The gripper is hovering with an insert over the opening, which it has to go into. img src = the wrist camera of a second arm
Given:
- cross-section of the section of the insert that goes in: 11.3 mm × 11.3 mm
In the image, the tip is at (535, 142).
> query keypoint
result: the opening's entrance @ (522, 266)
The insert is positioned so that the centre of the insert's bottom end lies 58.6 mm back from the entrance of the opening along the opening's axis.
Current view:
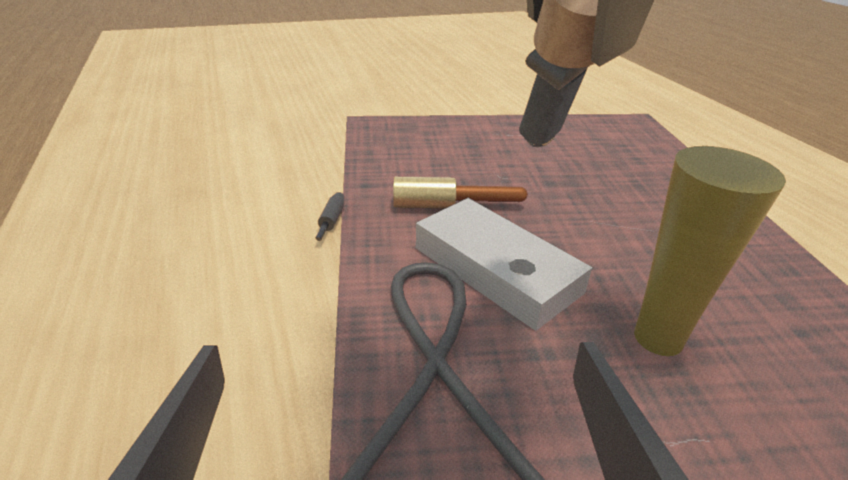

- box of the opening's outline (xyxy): [508, 258, 535, 275]
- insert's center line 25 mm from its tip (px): (552, 96)
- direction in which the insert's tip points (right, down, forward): [-0.05, 0.46, 0.88]
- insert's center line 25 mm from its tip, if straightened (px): (545, 77)
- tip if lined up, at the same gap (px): (544, 145)
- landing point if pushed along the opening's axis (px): (514, 262)

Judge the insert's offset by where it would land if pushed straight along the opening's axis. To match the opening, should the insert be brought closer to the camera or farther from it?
Closer

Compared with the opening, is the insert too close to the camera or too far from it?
Too far

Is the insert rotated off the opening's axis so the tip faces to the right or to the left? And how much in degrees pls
8° left

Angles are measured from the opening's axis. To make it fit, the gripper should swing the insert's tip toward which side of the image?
Right

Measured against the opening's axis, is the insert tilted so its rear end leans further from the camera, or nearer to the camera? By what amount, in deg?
26° nearer

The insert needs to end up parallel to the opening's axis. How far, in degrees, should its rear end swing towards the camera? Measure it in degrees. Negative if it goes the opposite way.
-26
